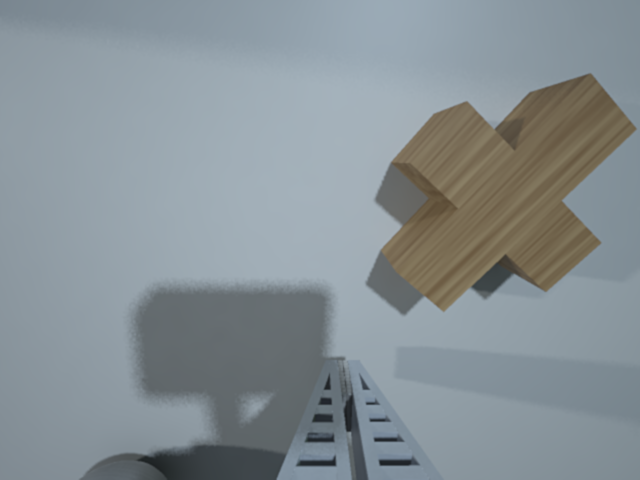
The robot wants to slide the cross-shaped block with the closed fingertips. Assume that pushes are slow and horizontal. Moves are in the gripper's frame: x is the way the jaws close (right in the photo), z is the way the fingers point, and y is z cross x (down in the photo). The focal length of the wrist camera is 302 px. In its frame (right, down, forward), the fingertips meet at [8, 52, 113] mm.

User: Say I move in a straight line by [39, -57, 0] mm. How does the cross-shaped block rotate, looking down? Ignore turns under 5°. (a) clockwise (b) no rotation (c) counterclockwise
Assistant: b

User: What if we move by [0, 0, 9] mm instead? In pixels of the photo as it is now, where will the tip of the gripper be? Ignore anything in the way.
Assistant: [340, 362]
